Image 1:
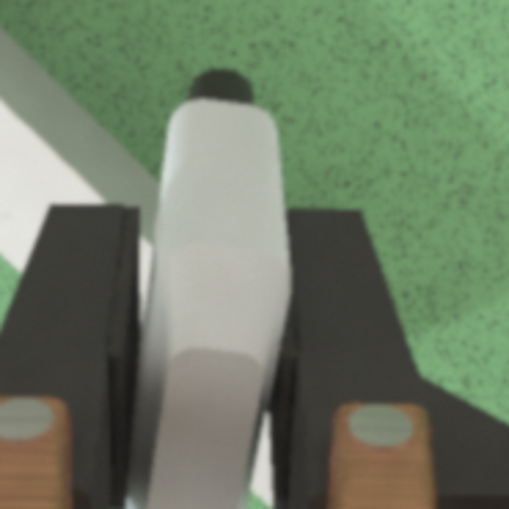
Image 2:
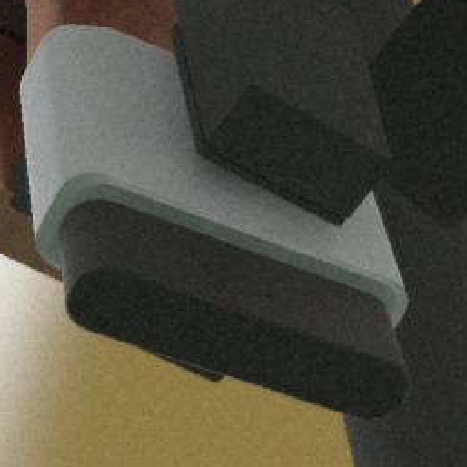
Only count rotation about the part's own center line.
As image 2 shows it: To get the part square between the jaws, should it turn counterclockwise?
no
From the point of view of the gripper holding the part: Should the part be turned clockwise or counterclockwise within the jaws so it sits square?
counterclockwise
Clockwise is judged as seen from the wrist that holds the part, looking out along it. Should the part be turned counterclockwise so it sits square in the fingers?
yes
